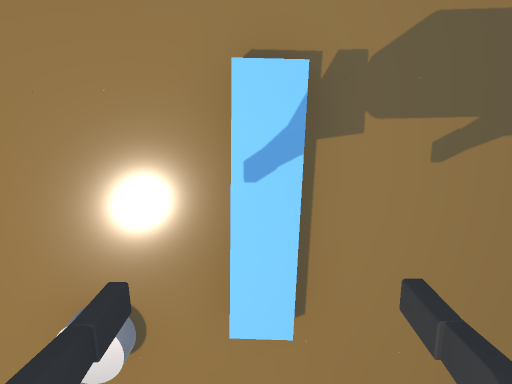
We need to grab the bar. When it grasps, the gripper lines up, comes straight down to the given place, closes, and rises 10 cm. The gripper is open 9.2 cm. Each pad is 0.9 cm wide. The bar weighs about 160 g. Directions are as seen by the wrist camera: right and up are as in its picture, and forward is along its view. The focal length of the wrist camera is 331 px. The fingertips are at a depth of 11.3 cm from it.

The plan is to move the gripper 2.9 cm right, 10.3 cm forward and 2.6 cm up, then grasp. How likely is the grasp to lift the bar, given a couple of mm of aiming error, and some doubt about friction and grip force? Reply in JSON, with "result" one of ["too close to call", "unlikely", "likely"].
{"result": "too close to call"}

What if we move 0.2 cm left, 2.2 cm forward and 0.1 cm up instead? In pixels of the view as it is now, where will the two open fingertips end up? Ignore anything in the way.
(147, 276) and (371, 273)

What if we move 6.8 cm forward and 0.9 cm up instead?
(177, 240) and (345, 238)
